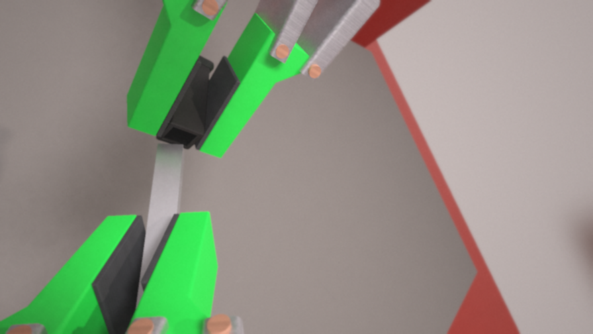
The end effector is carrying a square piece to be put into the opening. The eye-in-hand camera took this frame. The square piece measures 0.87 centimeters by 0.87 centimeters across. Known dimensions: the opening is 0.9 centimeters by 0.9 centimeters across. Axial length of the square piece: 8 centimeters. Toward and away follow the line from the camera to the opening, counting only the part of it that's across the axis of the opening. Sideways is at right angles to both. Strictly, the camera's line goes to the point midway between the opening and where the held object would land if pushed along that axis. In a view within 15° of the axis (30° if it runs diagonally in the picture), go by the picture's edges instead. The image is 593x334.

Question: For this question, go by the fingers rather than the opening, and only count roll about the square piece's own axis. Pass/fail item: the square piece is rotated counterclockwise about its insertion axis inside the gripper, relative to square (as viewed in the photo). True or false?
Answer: False
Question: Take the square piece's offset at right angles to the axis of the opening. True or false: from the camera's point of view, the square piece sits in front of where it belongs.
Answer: False
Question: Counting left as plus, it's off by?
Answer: 2.4 mm
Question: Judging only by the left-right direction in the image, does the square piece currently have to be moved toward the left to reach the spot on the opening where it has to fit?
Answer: No
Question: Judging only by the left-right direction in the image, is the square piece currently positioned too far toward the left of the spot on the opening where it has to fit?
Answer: Yes
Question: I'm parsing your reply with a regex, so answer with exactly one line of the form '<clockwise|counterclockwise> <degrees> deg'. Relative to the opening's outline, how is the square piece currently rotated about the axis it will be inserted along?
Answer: counterclockwise 29.3 deg
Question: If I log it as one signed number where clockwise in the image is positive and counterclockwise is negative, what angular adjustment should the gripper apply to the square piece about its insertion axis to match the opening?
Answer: 29.3°
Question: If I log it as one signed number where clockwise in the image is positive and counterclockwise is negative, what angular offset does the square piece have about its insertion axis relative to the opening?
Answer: -29.3°
